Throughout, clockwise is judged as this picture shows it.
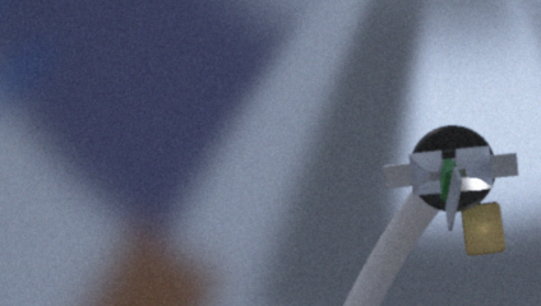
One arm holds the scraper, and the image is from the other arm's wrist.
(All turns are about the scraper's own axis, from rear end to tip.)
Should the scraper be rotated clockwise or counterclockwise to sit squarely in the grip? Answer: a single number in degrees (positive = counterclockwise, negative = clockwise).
17
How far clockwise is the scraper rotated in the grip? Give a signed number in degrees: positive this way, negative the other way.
17
